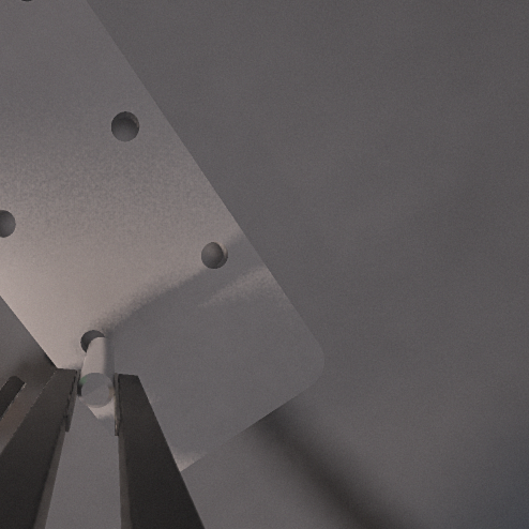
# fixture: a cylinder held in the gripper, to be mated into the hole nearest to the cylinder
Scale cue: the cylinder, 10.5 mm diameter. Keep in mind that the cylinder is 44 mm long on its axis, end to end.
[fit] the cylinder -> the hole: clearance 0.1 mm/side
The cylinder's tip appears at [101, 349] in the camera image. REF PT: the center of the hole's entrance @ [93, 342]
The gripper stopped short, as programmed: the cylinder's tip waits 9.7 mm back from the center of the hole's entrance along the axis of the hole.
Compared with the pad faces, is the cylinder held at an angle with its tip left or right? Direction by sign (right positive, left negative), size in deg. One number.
+1
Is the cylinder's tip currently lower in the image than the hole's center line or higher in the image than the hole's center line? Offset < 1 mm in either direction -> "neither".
neither
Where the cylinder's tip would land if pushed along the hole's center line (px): [101, 343]
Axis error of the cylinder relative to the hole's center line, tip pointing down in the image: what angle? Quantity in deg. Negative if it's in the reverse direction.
0
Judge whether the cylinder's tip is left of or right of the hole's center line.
Right
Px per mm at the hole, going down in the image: 2.3
